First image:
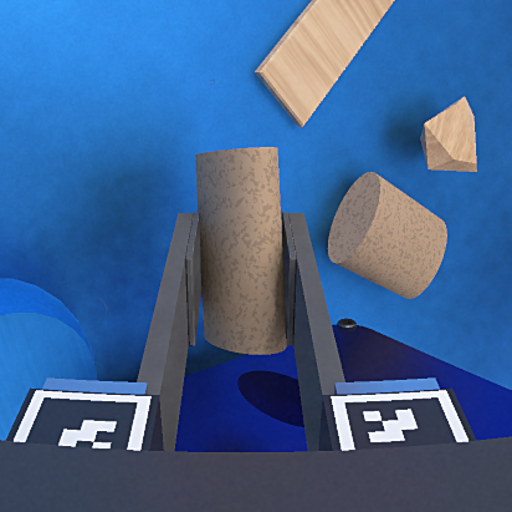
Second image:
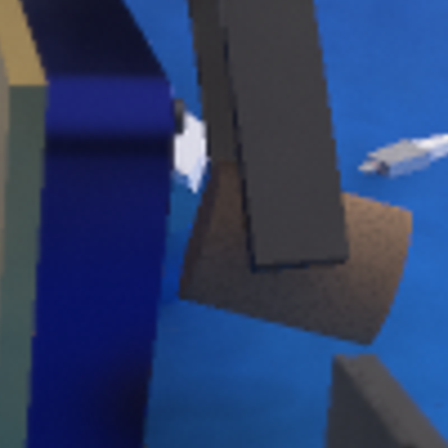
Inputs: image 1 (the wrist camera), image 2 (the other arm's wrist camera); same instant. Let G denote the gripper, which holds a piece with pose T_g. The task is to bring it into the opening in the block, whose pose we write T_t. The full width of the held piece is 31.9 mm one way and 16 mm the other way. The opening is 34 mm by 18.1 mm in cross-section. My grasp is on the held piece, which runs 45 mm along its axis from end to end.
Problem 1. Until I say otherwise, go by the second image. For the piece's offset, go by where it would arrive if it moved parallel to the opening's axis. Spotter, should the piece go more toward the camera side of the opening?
Yes
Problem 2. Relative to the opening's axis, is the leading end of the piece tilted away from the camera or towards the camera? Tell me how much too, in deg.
0°
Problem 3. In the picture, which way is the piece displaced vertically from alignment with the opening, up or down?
Up
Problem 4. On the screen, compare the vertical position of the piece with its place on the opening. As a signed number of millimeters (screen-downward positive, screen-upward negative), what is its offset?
-6.1 mm
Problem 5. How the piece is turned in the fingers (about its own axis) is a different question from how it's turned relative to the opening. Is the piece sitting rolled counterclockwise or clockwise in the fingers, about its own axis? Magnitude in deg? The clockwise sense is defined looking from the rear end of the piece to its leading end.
Counterclockwise, 24°
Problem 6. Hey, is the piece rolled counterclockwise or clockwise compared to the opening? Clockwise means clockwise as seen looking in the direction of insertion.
Clockwise
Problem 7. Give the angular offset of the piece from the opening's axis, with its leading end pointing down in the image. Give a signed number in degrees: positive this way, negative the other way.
-14
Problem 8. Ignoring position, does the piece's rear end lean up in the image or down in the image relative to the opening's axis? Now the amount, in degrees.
Down, 14°
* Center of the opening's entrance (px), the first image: (284, 397)
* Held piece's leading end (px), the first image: (243, 340)
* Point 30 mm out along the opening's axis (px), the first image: (286, 293)
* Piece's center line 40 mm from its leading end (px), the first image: (235, 171)
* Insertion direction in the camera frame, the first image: [0.01, 0.98, 0.19]
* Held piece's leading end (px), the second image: (199, 229)
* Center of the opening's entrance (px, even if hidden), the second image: (110, 258)
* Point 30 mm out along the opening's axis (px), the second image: (252, 258)
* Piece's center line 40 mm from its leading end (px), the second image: (368, 273)
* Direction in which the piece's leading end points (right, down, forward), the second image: [-0.97, -0.24, -0.04]
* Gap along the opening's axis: 21.4 mm
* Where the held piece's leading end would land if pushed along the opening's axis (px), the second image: (101, 228)
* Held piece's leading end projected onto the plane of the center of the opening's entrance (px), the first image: (244, 414)
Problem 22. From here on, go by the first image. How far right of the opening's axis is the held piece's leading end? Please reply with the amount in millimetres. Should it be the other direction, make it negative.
-10.3
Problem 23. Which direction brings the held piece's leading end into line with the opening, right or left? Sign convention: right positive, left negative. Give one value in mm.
10.3
